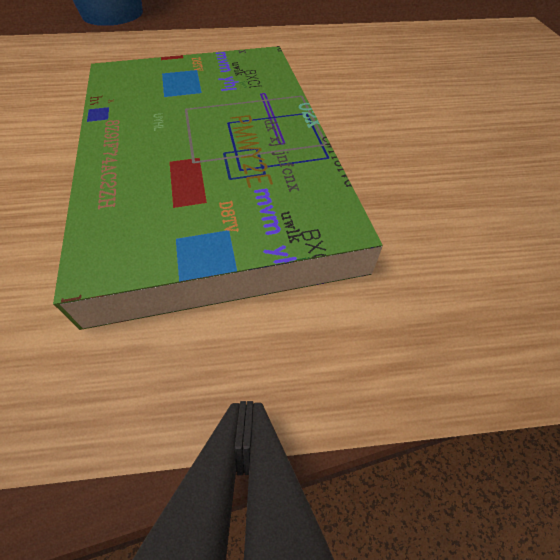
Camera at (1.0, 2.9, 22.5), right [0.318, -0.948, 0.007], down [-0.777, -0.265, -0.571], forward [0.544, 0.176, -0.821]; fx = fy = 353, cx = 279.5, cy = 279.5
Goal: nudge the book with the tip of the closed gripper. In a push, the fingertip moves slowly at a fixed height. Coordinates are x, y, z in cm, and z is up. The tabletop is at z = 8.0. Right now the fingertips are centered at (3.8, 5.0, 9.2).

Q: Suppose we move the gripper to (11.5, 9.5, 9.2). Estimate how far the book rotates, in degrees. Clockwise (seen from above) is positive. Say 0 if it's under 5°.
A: 0

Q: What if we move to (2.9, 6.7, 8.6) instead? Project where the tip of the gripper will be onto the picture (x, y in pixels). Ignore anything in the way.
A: (195, 425)

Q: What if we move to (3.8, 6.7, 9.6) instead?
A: (204, 395)

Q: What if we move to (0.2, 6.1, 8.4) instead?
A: (178, 512)
